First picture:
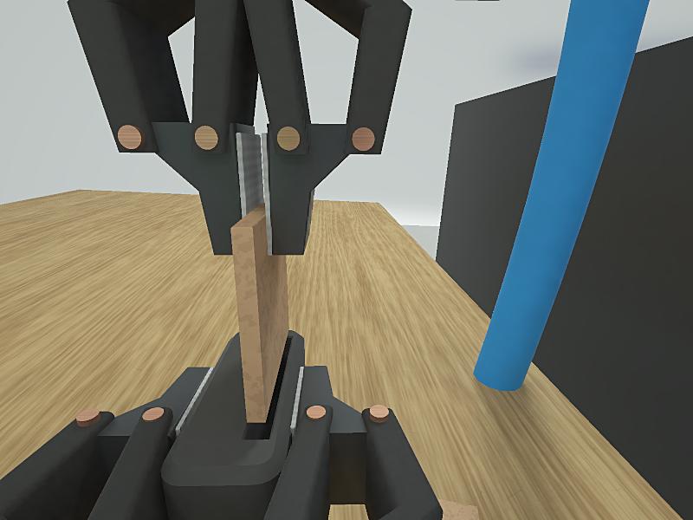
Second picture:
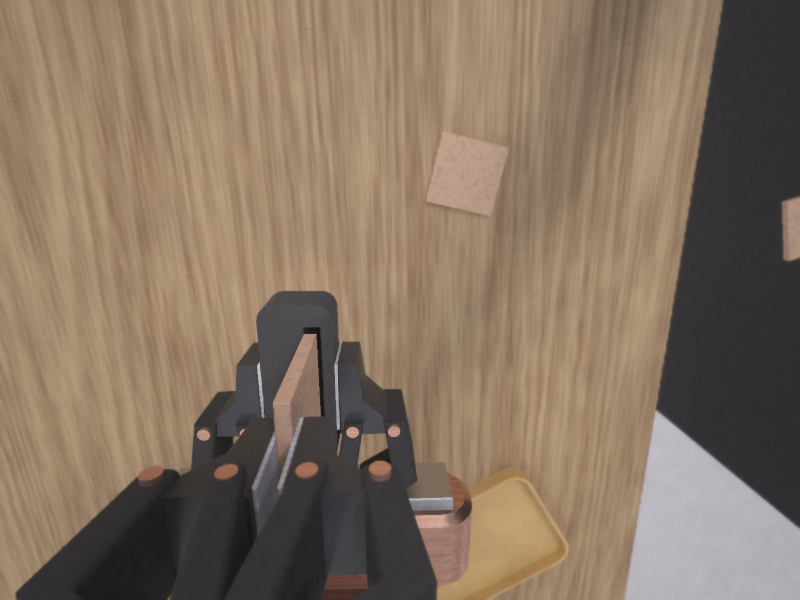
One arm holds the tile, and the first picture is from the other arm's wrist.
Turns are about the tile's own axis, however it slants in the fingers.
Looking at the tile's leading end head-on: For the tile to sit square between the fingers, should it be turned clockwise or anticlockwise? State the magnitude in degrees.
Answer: 0°
